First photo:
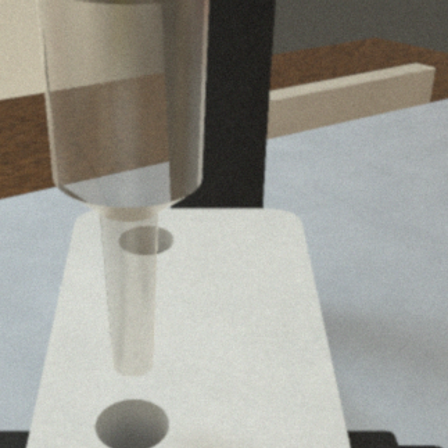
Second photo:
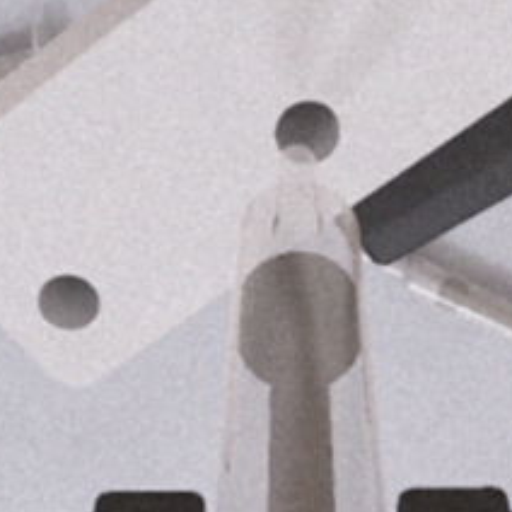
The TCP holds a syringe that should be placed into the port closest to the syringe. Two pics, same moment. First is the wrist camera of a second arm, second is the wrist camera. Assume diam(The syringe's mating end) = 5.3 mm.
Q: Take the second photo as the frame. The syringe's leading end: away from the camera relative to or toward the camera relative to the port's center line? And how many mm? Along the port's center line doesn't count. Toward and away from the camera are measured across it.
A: 0.5 mm away

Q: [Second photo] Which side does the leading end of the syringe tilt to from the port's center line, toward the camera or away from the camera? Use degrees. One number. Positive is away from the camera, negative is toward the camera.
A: 0

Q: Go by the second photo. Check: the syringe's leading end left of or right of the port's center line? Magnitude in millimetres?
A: 2.1 mm left

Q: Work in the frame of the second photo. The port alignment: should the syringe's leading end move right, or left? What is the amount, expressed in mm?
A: 2.1 mm right

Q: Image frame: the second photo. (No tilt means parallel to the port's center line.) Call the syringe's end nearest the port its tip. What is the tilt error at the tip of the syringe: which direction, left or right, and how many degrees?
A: Right, 5°

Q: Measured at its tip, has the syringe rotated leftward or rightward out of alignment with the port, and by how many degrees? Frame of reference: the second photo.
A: Rightward, 5°
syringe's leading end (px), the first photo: [132, 364]
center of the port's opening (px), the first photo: [132, 424]
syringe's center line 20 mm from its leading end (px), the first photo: [127, 178]
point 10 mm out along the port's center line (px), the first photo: [126, 354]
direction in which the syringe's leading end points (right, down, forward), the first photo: [-0.03, 0.77, 0.64]
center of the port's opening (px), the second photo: [307, 132]
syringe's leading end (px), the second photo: [297, 162]
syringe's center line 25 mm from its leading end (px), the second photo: [298, 259]
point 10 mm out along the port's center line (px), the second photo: [316, 163]
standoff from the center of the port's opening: 6.9 mm
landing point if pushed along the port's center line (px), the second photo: [291, 141]
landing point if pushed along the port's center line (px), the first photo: [136, 411]
